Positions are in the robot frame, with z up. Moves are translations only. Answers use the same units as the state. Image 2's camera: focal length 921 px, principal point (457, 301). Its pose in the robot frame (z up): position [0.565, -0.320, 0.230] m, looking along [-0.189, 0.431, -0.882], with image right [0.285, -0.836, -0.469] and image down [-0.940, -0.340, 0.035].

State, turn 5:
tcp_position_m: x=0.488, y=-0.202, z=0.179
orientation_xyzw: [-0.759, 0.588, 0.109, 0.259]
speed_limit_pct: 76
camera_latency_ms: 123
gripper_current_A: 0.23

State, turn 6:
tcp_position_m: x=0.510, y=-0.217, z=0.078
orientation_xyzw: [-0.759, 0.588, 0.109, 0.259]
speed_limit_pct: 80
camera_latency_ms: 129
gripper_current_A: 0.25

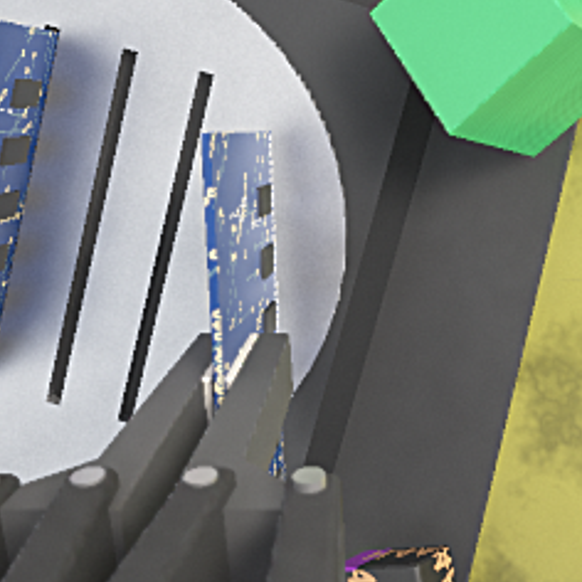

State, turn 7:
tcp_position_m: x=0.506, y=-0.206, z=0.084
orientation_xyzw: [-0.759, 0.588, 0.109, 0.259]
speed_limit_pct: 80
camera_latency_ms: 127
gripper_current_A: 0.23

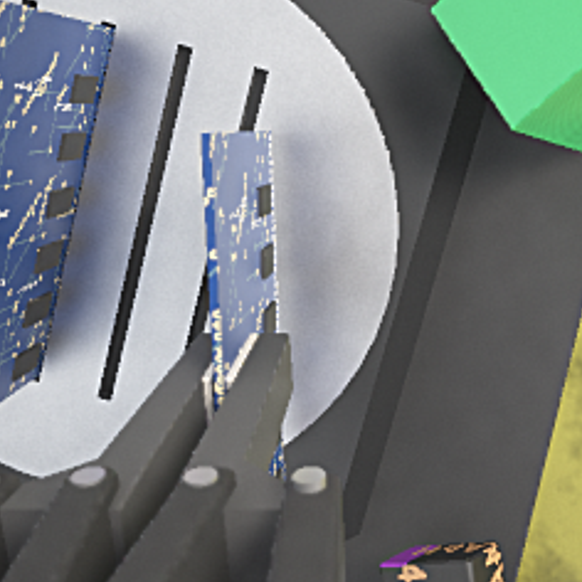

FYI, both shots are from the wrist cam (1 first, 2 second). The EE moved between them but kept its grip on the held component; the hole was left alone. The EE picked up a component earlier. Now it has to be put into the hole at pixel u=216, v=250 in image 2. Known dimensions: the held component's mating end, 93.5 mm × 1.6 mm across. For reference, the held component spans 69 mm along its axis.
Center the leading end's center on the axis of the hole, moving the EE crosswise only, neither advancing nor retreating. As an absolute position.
x=0.517, y=-0.189, z=0.095

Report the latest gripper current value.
0.23 A

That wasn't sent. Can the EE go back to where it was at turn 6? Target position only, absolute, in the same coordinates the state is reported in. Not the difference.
x=0.510, y=-0.217, z=0.078

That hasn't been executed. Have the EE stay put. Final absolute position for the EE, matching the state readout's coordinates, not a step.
x=0.506, y=-0.206, z=0.084
